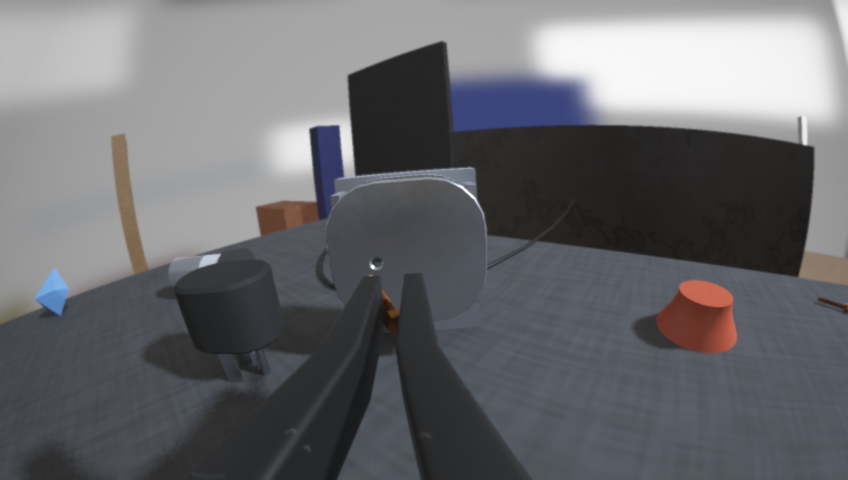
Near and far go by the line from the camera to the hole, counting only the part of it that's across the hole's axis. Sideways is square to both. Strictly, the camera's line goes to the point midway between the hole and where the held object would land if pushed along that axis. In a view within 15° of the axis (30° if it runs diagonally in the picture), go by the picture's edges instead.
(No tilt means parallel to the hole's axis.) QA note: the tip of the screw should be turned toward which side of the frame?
Right

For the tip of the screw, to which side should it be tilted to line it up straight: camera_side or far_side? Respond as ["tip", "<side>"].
["tip", "camera_side"]

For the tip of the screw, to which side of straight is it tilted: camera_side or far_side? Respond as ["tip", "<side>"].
["tip", "far_side"]

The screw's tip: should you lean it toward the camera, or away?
toward
